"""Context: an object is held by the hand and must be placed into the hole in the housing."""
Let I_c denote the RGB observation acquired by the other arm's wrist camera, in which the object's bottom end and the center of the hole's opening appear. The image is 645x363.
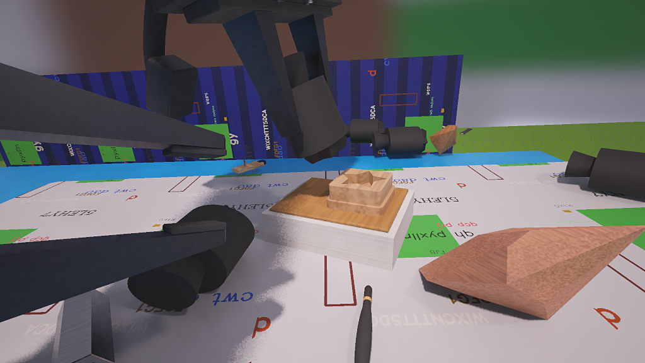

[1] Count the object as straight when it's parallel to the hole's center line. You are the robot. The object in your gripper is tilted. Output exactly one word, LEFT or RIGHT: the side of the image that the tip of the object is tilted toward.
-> RIGHT
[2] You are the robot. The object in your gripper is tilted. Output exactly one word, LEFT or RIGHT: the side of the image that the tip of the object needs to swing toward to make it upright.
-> LEFT
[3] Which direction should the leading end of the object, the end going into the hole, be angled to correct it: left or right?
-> left
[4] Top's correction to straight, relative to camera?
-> 2.0° toward the camera.
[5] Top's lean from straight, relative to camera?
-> 2.0° away from the camera.
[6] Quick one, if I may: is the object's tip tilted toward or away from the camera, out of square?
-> Toward
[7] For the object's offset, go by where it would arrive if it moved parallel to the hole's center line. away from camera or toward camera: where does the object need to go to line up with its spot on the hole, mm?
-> toward camera, 6 mm
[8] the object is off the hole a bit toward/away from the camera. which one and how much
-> away, 6 mm
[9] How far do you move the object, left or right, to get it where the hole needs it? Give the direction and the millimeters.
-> 22 mm right
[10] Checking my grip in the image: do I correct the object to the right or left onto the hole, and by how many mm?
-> Right, 22 mm
